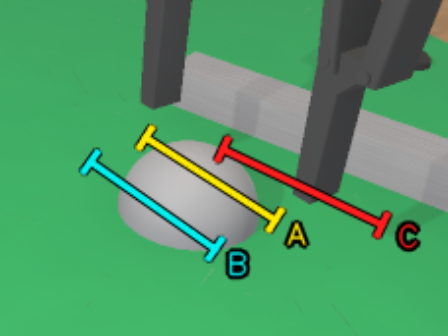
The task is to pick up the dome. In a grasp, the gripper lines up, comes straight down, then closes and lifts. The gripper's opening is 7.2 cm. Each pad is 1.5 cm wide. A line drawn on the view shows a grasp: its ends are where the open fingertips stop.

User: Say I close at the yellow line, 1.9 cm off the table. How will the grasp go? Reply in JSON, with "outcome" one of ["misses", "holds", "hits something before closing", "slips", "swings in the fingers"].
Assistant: {"outcome": "slips"}
